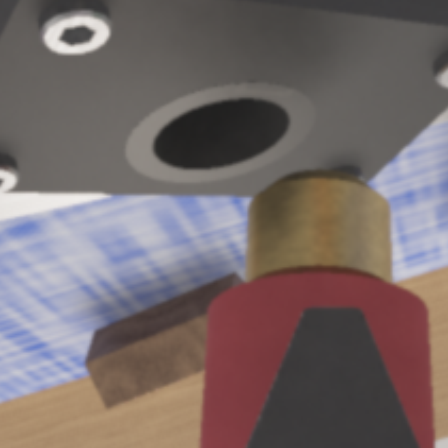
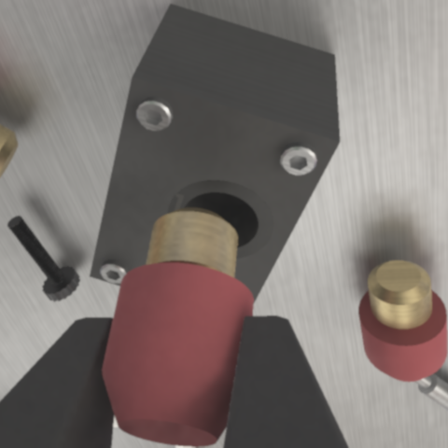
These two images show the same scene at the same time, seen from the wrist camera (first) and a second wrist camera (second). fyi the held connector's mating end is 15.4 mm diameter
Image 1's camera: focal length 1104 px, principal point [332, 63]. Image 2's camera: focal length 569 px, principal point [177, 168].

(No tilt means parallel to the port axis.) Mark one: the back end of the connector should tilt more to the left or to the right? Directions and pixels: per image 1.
right
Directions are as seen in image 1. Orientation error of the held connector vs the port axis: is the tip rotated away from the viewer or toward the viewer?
away
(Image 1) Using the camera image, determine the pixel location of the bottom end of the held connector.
[319, 192]
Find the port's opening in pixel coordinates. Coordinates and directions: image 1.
[222, 135]
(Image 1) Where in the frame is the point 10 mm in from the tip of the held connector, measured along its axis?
[318, 279]
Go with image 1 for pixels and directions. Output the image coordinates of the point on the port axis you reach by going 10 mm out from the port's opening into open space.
[241, 214]
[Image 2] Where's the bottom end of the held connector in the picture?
[196, 224]
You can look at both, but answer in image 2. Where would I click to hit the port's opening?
[219, 221]
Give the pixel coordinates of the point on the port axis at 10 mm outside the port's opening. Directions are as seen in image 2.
[212, 257]
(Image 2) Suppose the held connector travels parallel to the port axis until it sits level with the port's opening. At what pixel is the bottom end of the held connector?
[204, 189]
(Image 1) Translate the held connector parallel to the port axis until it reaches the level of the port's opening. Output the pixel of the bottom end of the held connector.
[297, 114]
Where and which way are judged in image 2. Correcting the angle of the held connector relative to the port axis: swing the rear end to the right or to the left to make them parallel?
left
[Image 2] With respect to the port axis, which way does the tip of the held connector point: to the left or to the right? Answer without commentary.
left
